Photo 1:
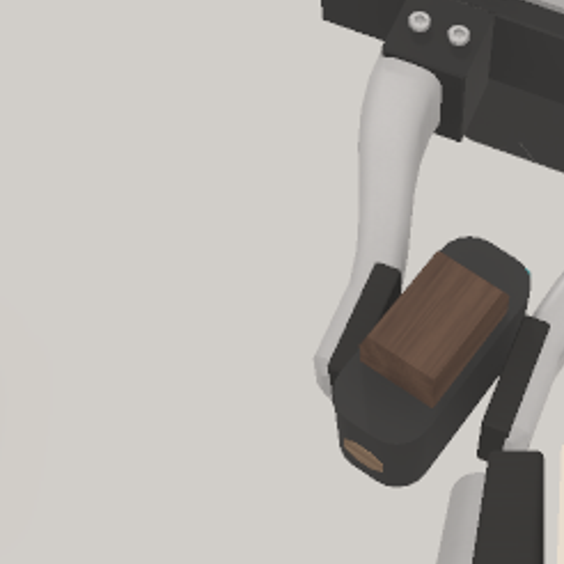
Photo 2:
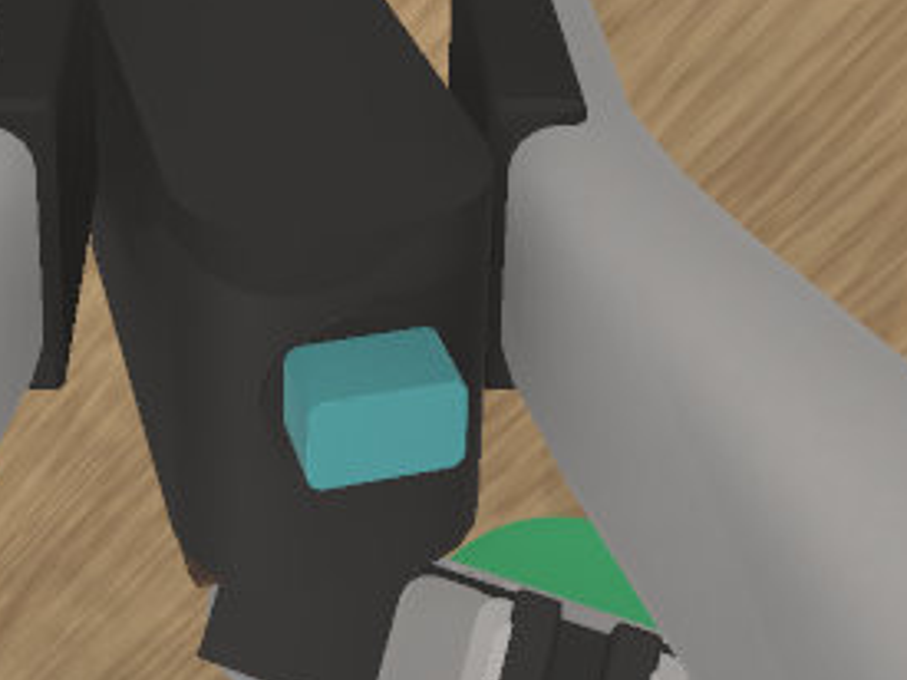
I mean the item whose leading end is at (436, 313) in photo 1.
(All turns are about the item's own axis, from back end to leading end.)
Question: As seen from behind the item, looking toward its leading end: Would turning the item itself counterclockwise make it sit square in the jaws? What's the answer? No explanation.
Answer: No
